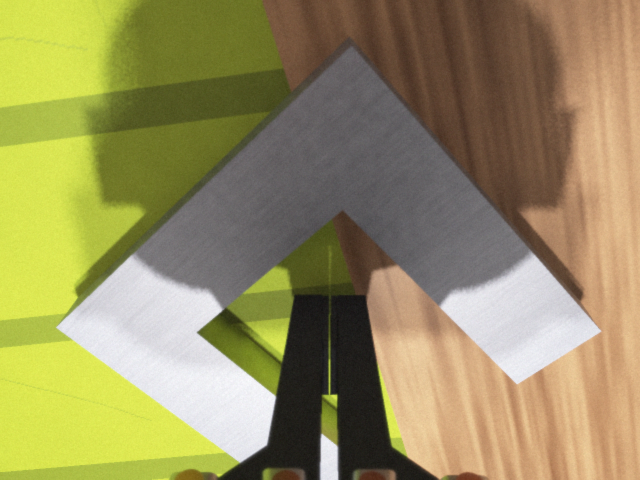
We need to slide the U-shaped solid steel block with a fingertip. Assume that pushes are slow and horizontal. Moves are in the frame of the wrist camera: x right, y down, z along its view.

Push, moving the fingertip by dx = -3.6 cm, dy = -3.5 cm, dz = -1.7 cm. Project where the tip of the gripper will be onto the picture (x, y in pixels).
[171, 173]

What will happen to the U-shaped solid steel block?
It slides along with almost no turn.
